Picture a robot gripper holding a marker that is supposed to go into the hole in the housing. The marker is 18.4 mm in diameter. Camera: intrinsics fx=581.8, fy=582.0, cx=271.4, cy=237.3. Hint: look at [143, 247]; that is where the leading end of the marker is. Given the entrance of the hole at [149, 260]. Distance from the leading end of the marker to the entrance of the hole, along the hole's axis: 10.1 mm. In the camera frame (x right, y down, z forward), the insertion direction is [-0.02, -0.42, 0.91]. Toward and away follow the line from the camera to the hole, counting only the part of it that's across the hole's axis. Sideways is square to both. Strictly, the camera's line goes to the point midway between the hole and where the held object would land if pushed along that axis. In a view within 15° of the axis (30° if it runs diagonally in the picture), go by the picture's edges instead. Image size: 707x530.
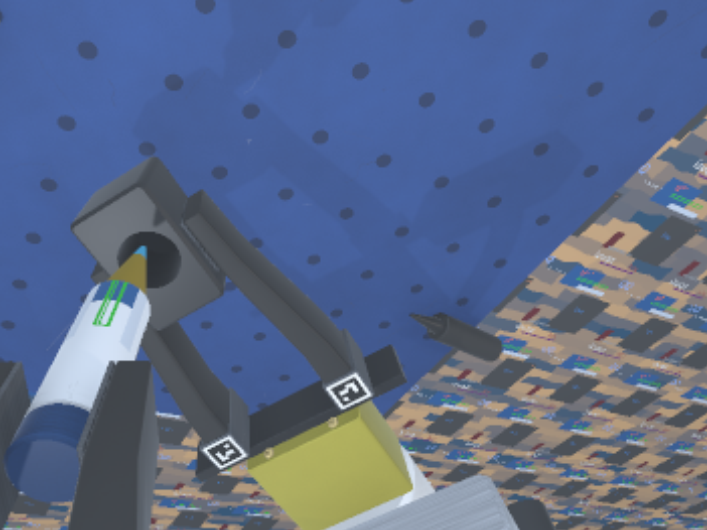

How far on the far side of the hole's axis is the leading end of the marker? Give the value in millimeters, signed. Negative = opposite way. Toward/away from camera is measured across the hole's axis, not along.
-9
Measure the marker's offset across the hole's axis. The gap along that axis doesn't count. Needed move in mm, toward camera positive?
-9 mm
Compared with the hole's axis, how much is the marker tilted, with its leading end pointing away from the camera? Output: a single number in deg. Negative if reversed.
0.0
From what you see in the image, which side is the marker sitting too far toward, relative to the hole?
The left
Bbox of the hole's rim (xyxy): [117, 231, 181, 288]
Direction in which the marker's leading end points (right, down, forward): [-0.02, -0.42, 0.91]
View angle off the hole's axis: 28.7°
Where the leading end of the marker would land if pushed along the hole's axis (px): [148, 235]
